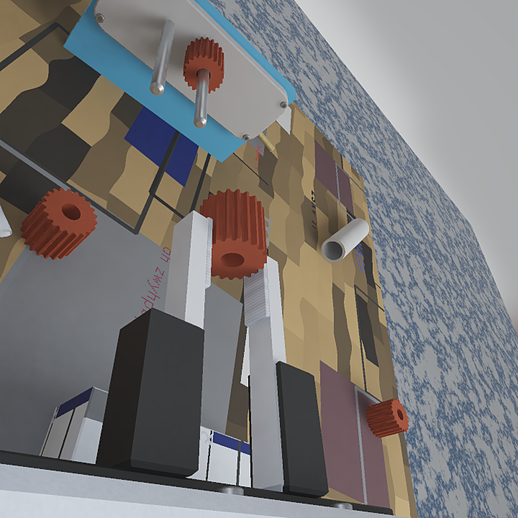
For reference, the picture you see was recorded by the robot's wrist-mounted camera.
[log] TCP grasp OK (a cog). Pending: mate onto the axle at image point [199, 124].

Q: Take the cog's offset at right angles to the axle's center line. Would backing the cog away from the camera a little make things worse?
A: No
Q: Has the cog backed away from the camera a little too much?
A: No
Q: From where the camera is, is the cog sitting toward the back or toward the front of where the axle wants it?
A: front
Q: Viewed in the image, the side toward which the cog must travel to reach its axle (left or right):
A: Left
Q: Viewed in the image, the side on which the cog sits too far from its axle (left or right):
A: Right
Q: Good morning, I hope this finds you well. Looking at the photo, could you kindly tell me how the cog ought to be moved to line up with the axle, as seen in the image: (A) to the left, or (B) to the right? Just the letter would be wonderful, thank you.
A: A
